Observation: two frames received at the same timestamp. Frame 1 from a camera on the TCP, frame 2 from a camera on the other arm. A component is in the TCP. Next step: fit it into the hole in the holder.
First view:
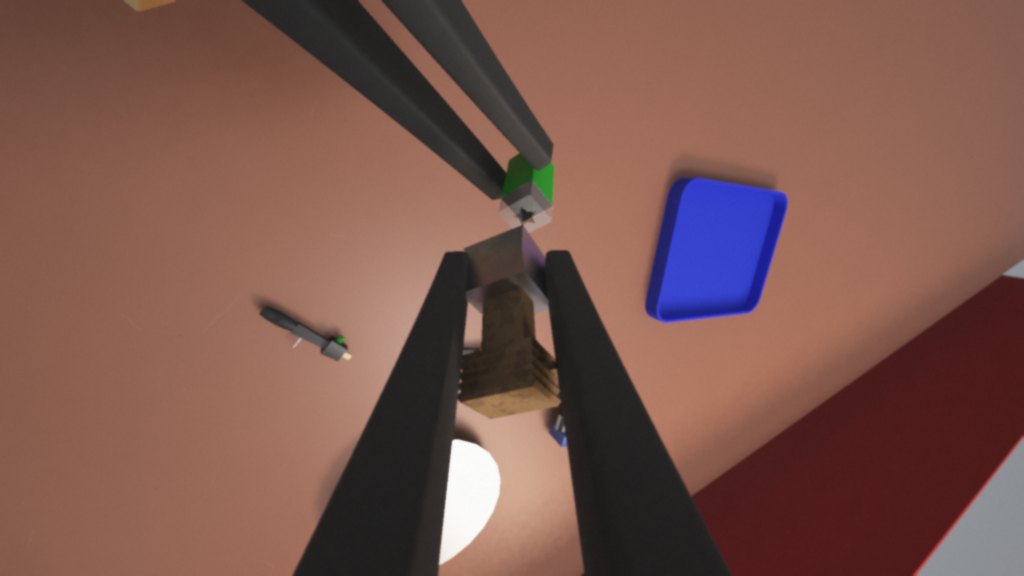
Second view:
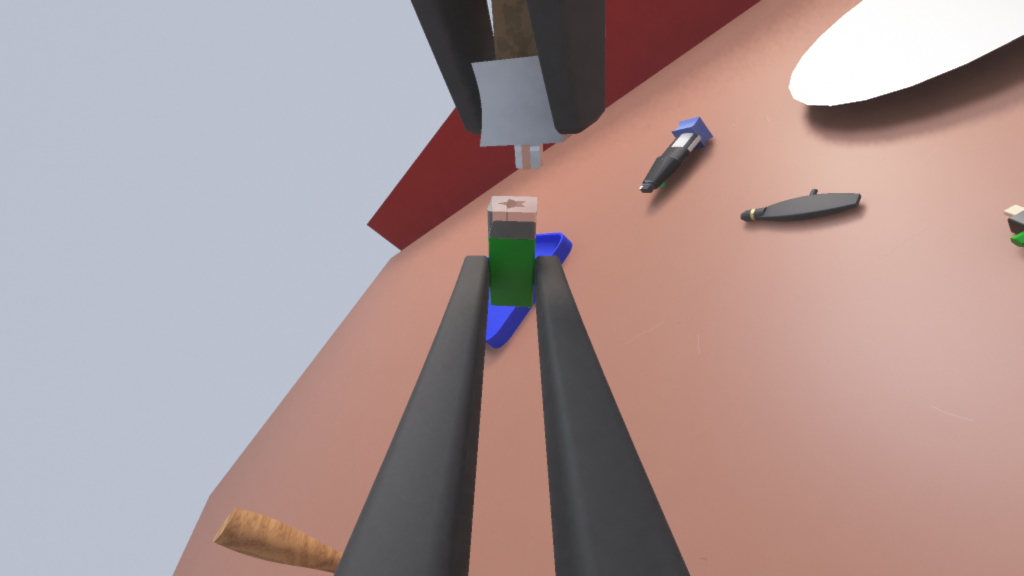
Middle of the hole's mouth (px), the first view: [525, 216]
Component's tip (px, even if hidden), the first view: [507, 240]
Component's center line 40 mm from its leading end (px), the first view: [509, 370]
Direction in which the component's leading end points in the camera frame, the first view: [-0.02, -0.79, 0.61]
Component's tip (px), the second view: [530, 167]
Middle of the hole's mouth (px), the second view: [513, 203]
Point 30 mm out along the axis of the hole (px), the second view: [514, 65]
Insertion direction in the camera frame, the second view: [-0.01, 0.84, 0.54]
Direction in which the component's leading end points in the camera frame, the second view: [0.07, 0.89, 0.45]
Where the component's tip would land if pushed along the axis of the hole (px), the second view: [528, 206]
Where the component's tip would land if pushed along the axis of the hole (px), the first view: [510, 218]
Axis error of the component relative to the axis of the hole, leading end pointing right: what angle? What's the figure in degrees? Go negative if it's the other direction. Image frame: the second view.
4.4
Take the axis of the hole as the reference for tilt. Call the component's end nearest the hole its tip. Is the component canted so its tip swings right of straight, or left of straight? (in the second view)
Right
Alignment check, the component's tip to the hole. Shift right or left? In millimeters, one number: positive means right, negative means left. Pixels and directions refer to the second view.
-4
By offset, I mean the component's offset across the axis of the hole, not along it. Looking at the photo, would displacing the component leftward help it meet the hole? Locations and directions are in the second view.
Yes
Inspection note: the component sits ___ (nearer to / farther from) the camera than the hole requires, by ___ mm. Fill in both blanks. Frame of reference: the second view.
Nearer to, 2 mm
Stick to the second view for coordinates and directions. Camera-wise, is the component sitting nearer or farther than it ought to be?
nearer
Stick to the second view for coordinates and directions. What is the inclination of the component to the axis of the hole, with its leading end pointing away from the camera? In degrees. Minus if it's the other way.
-5.4
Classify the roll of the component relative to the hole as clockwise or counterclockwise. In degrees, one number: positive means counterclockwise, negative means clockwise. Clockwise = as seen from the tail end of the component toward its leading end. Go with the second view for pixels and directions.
-10.5
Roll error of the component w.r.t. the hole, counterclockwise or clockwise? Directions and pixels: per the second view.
Clockwise
